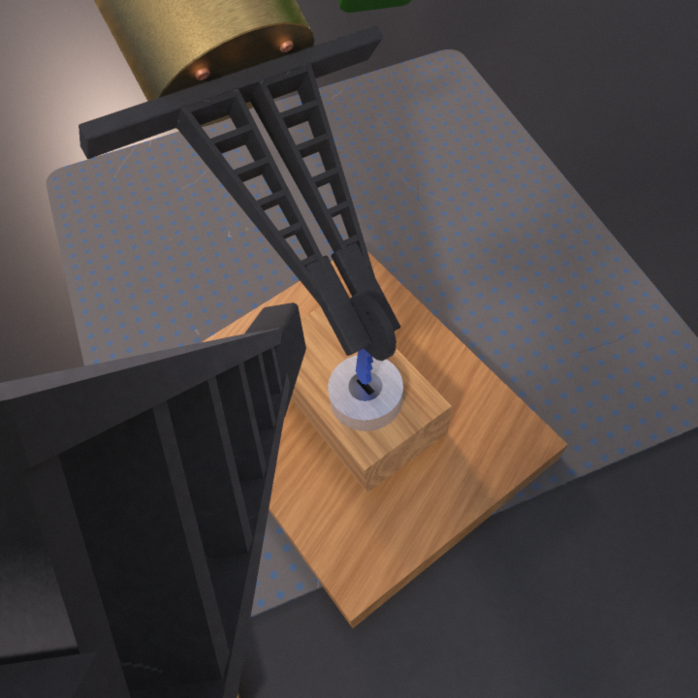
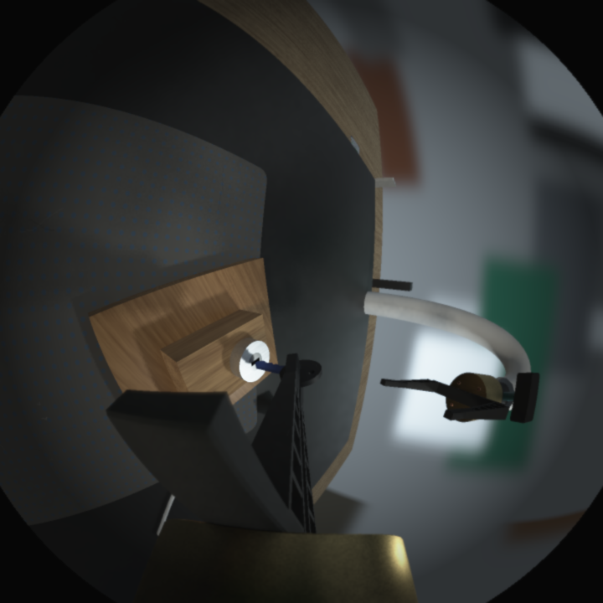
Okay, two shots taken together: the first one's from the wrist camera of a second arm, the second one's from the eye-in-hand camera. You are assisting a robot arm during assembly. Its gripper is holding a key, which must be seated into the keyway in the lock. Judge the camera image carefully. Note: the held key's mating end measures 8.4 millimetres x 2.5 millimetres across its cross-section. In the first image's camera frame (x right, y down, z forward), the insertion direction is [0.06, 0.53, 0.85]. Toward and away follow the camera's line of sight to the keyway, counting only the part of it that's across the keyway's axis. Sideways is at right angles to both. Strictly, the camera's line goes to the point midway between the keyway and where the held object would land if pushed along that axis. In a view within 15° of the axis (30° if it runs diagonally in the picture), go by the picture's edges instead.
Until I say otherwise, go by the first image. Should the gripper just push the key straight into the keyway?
Not yet. Swing the key's tail end 7 deg left and 2 deg toward the camera, pivoting on its leading end. Move the key 0.0007 m right and 0.0014 m toward the camera. Then push it straight in.
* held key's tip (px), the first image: [363, 380]
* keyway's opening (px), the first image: [365, 386]
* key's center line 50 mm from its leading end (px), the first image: [373, 306]
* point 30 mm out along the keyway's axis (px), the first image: [362, 348]
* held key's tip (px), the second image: [256, 363]
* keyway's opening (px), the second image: [255, 361]
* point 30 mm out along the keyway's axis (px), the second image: [288, 374]
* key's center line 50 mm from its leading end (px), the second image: [318, 375]
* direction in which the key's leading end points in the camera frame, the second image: [-0.85, 0.02, 0.53]
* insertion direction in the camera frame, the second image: [-0.84, -0.12, 0.52]
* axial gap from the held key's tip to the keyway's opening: 0.0027 m
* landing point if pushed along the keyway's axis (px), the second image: [254, 362]
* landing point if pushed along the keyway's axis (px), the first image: [363, 383]
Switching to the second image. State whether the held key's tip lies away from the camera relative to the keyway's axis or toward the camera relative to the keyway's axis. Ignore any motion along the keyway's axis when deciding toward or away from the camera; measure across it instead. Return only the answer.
toward
